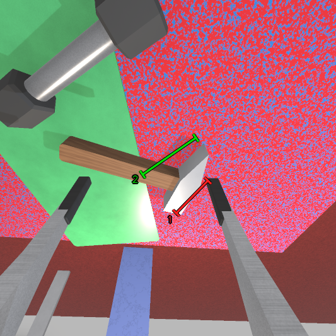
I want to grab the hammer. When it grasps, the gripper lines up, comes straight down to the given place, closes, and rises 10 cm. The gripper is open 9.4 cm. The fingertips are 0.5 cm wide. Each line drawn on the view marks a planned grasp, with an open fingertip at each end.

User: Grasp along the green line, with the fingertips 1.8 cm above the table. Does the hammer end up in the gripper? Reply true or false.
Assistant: false
